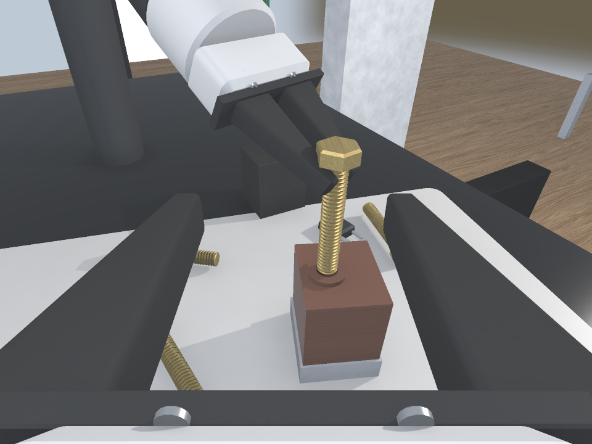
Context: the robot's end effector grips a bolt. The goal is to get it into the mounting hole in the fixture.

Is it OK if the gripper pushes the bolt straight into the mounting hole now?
Yes. It's lined up and straight, so slide it straight in.
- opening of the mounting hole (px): (327, 269)
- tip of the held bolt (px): (327, 267)
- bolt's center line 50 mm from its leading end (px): (332, 213)
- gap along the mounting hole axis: 1.1 mm
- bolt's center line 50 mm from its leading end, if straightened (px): (332, 213)
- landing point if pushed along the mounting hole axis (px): (326, 269)
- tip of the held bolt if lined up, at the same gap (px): (327, 268)
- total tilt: 0°
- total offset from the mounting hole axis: 0.2 mm
